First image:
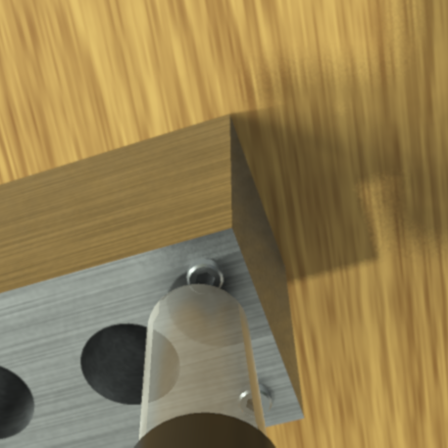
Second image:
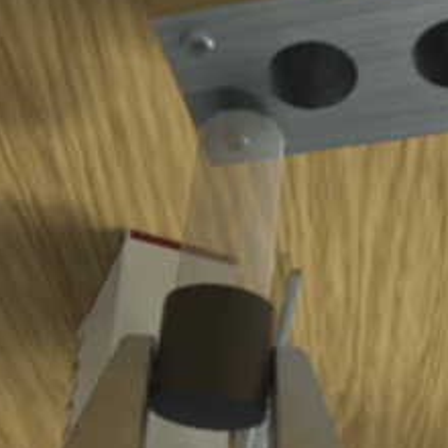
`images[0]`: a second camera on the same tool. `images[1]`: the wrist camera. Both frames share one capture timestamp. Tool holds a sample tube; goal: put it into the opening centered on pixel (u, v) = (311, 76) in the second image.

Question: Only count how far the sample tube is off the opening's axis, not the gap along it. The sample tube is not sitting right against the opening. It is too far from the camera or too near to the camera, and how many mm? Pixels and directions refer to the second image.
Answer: Too far from the camera, by 8.6 mm.
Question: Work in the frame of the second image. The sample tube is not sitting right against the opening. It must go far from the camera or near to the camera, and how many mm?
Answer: Near to the camera, by 8.6 mm.
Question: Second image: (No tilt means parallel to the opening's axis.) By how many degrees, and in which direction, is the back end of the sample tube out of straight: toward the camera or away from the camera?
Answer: 8.0°, away from the camera
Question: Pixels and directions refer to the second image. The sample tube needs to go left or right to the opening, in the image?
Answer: Right
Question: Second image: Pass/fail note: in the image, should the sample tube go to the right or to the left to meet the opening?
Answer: To the right
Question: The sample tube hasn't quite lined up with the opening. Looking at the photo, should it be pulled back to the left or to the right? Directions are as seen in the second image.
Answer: It should be pulled back to the right.
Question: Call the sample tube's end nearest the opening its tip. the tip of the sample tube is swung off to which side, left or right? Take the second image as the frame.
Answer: right
